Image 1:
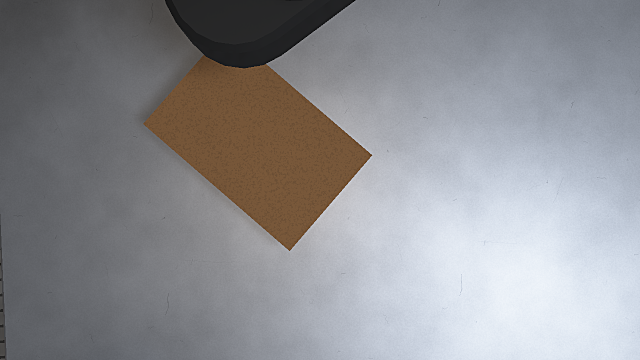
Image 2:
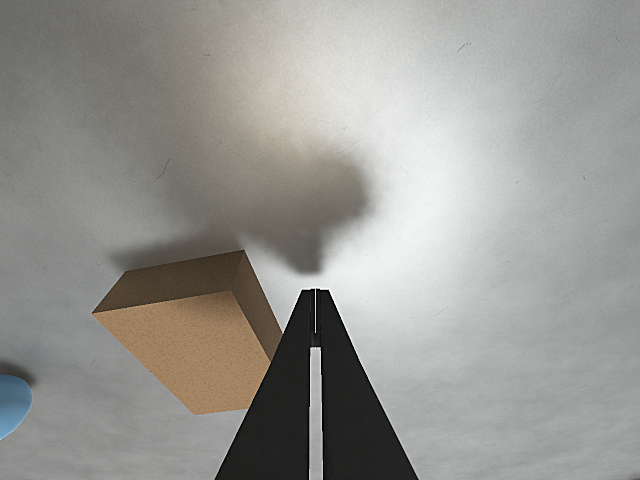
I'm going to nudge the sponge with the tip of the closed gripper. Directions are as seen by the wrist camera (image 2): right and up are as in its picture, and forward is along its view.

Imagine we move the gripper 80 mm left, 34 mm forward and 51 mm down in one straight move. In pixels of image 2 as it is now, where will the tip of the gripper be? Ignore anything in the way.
(196, 361)

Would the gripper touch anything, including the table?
Yes

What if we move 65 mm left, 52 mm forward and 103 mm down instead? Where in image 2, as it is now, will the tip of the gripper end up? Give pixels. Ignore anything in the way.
(227, 422)

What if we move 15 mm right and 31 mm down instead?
(343, 352)

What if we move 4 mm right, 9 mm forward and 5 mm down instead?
(322, 301)

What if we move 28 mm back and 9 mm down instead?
(314, 328)
